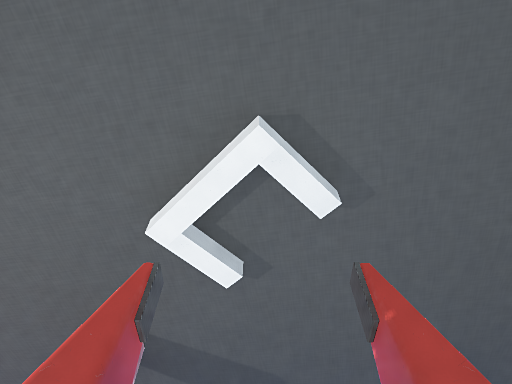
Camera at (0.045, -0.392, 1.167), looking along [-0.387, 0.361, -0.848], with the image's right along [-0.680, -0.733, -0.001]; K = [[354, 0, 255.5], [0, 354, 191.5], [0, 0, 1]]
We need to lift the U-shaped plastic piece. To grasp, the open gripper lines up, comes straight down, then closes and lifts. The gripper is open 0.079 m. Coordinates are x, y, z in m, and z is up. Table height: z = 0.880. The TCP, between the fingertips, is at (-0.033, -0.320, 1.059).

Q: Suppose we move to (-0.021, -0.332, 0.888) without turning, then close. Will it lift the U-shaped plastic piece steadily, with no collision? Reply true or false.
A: false

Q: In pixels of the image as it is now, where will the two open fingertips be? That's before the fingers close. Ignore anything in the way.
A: (207, 102) and (306, 102)

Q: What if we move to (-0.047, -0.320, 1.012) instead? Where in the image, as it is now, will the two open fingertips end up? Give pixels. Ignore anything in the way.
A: (202, 223) and (346, 223)

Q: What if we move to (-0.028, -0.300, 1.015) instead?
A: (150, 225) and (296, 225)

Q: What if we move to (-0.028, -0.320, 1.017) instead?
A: (173, 207) and (326, 207)

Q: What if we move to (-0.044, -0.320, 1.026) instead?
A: (193, 236) and (348, 236)
